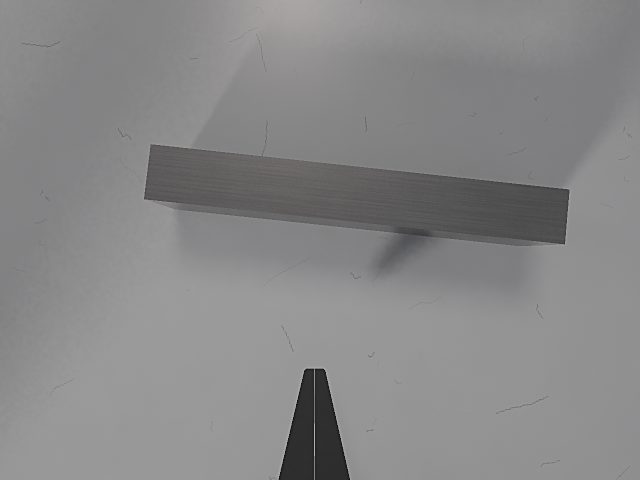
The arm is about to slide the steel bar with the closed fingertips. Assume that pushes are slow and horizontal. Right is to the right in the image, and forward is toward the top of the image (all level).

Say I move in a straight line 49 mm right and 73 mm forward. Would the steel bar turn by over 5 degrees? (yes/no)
yes

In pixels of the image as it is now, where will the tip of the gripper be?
[447, 170]

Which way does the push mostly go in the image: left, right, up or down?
up

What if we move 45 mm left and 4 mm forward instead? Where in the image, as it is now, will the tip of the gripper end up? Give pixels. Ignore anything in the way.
[189, 359]

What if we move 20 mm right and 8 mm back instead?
[371, 395]
